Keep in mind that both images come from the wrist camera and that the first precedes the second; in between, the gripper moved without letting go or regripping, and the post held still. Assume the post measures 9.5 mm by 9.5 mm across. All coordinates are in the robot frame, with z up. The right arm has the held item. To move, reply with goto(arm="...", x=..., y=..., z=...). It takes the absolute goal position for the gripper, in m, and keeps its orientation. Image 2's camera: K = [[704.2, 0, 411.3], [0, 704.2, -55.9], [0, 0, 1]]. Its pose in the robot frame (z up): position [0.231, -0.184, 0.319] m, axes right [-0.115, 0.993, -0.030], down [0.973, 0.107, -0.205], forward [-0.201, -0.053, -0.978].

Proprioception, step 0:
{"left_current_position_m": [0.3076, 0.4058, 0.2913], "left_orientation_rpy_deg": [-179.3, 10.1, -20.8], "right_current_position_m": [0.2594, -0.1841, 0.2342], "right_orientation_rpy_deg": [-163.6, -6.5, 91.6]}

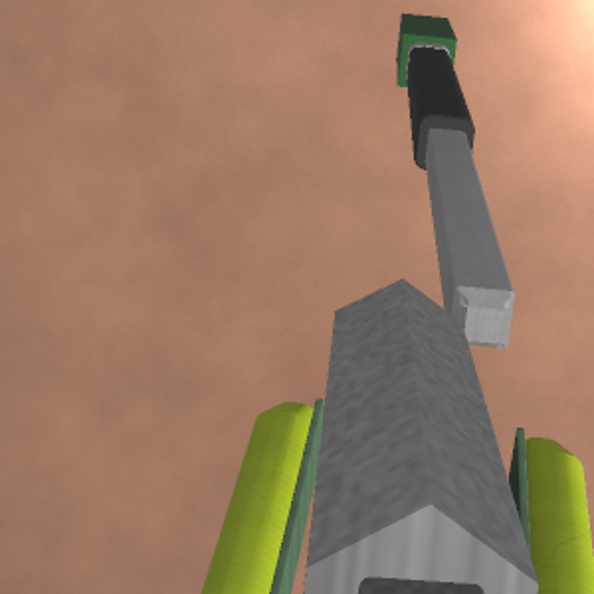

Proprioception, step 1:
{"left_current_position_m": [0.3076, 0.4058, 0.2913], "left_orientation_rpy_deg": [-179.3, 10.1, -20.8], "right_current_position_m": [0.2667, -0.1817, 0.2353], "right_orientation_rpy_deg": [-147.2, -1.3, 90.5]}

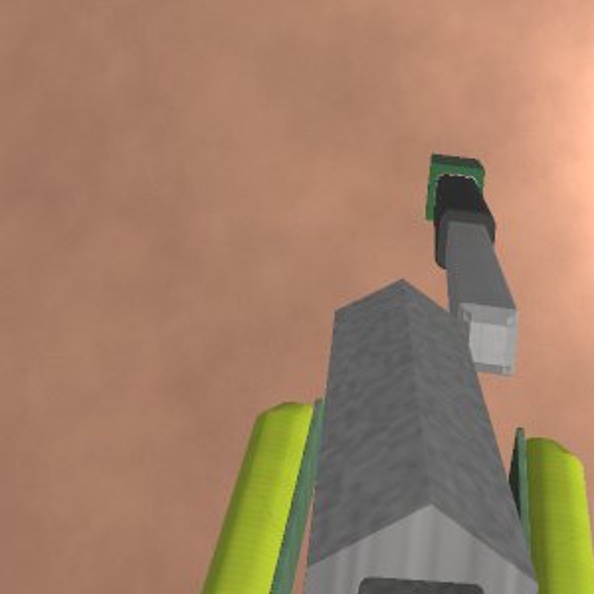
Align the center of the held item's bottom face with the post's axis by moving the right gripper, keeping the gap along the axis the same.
goto(arm="right", x=0.2660, y=-0.1680, z=0.2353)
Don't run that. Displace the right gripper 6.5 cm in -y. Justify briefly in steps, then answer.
Now at [0.2667, -0.1817, 0.2353]
Move by [0.0000, -0.0650, 0.0000]
x: 0.2667 + 0.0000 = 0.2667
y: -0.1817 - 0.0650 = -0.2467
z: 0.2353 + 0.0000 = 0.2353
So: goto(arm="right", x=0.2667, y=-0.2467, z=0.2353)
